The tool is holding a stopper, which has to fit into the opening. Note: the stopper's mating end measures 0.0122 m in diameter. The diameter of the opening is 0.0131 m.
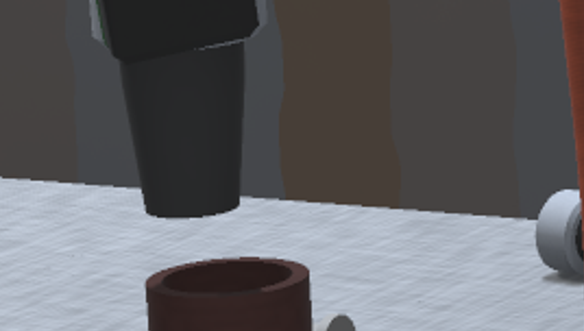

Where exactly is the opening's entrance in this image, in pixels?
(227, 276)
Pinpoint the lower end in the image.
(192, 207)
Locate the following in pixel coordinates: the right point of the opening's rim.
(292, 272)
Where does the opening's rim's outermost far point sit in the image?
(225, 261)
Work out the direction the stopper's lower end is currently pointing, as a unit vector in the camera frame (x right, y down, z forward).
[0.09, 0.95, 0.30]
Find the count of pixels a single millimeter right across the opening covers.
10.1
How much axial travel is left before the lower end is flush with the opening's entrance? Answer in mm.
6.9 mm
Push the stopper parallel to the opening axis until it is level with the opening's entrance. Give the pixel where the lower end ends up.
(197, 275)
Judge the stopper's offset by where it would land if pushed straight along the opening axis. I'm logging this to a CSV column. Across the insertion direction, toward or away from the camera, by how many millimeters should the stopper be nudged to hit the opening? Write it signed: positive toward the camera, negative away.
1.6
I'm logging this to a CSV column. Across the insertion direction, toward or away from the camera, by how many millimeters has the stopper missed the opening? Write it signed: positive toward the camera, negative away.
-1.6
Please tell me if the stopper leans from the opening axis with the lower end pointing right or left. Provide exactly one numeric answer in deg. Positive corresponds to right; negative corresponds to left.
0
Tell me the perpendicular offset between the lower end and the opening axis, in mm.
3.3
